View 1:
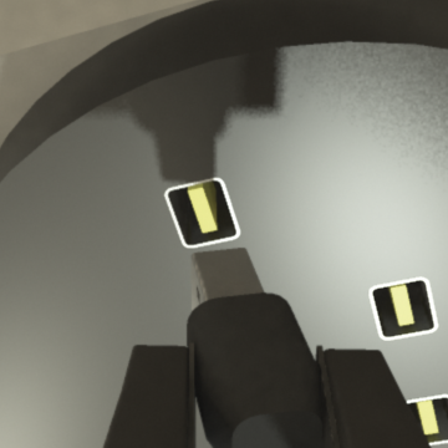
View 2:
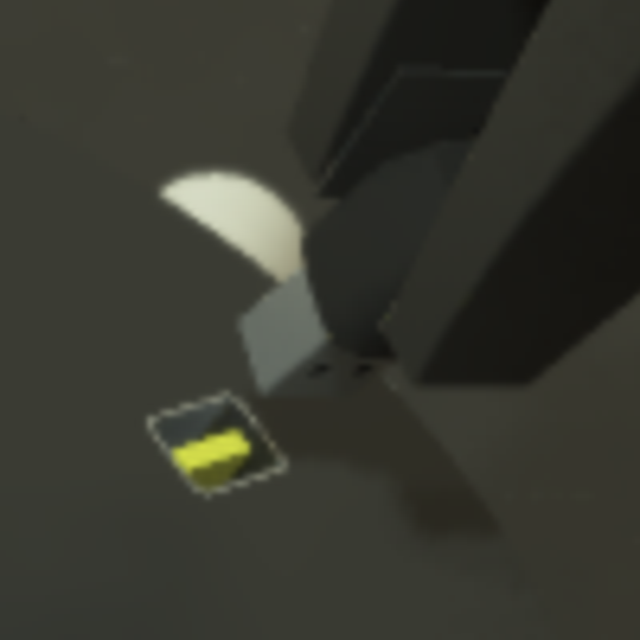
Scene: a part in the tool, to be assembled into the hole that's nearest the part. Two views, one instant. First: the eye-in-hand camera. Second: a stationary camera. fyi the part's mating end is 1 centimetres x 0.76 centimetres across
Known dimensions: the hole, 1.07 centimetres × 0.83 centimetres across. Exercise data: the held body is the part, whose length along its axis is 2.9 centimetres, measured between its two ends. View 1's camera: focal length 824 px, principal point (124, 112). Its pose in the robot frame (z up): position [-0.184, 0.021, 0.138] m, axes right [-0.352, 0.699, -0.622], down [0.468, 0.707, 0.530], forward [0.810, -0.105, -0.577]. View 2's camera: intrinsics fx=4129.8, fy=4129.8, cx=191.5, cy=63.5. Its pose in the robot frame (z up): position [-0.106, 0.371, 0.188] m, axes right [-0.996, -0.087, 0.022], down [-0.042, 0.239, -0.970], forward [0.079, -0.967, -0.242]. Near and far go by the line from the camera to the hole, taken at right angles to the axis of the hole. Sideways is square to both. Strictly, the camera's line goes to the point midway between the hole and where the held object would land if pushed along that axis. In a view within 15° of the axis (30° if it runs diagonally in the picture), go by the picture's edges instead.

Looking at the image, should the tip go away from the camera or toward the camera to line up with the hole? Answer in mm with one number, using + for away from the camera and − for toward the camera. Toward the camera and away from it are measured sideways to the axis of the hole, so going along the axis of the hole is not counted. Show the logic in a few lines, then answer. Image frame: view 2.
View 2: tip at (293, 359), hole at (216, 444)
View 1: tip at (218, 279), hole at (202, 213)
Let g be the gap along the axis, d the offset away from view 2's camera, and s the offset to the right in view 2
s ≈ 1.2 mm
In view 2 it looks 9.7 mm out along the axis: 0.76 g + 0.65 d = 9.7
In view 1 it looks 8.8 mm out along the axis: 0.58 g - 0.61 d - 0.54 s = 8.8
Solving: g = 14.3 mm, d = -1.8 mm
Answer: +1.8
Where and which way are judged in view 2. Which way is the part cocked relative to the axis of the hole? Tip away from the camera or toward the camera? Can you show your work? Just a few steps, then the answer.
If it were straight, the part would be seen about 51° from end-on
It's seen about 47° from end-on
Its back end leans 51 - 47 = 4° toward the camera, so its tip points away from the camera
Answer: Away
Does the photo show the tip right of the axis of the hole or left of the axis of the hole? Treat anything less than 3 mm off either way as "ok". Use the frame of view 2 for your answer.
ok
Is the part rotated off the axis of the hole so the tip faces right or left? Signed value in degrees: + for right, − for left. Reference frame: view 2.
-10
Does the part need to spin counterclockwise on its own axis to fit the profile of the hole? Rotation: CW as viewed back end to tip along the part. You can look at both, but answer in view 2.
Yes
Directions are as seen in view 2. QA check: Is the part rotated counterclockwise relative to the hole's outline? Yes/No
No
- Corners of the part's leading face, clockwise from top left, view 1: (190, 251), (246, 245), (245, 306), (191, 312)
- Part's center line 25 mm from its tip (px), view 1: (267, 420)
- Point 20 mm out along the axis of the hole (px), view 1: (203, 304)
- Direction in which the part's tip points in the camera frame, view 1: [-0.11, -0.42, 0.90]
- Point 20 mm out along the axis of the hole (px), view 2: (320, 299)
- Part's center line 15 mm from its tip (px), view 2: (393, 274)
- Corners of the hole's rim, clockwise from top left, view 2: (147, 422), (231, 395), (284, 466), (200, 494)
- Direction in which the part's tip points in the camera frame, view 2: [-0.54, 0.52, 0.66]
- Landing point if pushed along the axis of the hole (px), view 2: (219, 463)
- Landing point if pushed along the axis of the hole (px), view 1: (216, 216)
